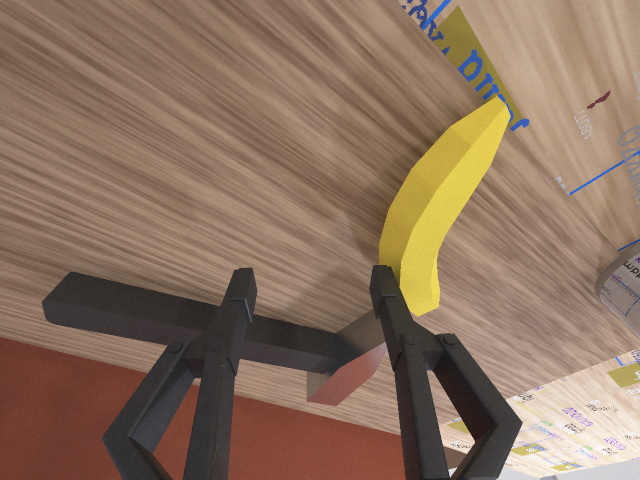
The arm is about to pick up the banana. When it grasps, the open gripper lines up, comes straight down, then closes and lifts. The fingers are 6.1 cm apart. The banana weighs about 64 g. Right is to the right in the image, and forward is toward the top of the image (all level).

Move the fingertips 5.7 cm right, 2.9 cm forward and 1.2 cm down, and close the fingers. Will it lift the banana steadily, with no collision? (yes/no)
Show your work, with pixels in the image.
Open fingertips: [364, 220] and [484, 218]
Their height above the table: 1.0 cm
Way in: clear.
The fingers overlap it by 1.7 cm from their tips.
Width at the pads: 3.3 cm
Once gripped, the pads press on it about 5° from head-on.
Weight: about 64 g
Center of mass: [421, 240], 1.5 cm horizontally from the middle of where it's gripped
The pads can hold that.
Answer: yes
